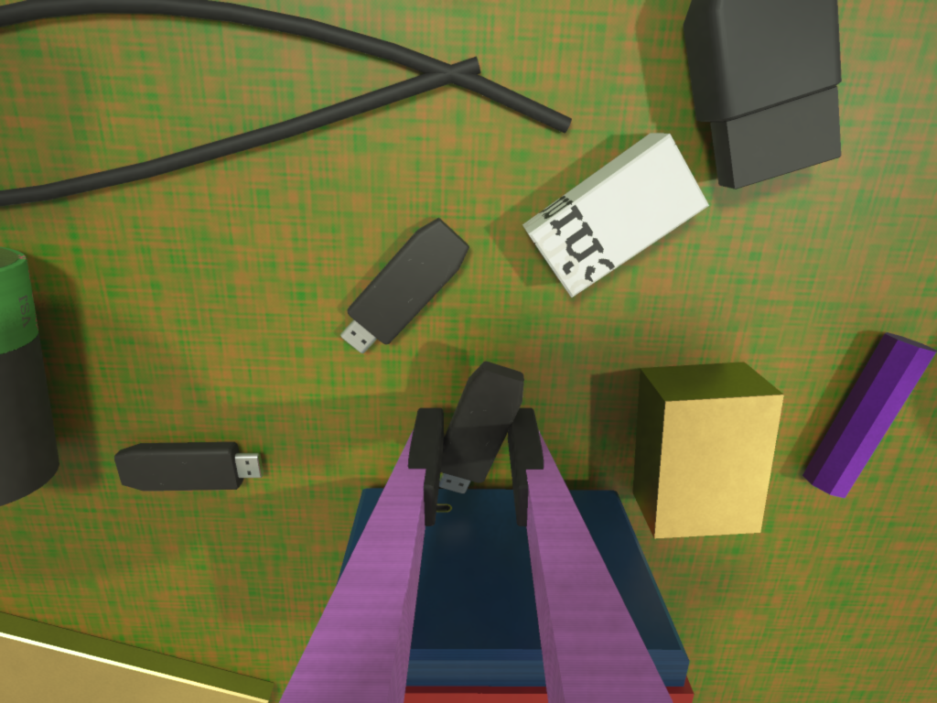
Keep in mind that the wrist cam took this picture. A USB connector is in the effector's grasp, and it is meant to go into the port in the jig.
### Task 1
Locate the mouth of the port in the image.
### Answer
(435, 508)
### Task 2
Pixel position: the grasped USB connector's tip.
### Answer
(451, 487)
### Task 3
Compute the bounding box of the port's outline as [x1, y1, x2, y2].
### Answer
[420, 504, 450, 511]
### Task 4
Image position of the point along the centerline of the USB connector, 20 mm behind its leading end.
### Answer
(474, 435)
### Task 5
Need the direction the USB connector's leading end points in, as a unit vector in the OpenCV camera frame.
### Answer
[-0.32, 0.81, 0.49]
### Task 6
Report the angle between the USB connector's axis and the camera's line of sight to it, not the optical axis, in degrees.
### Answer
48
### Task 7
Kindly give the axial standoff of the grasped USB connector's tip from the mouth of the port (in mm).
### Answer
6
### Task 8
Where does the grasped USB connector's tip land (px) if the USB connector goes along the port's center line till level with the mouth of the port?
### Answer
(451, 505)
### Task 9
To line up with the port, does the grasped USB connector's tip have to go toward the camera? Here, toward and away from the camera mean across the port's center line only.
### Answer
yes
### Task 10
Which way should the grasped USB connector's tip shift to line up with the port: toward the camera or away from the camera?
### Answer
toward
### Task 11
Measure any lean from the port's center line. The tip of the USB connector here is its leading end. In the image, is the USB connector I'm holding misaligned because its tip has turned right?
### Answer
No
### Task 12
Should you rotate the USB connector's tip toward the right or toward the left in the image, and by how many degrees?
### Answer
Toward the right, 17°
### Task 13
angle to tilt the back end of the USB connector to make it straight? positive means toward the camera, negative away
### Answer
-10°
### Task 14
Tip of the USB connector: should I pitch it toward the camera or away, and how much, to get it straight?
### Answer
Toward, 10°
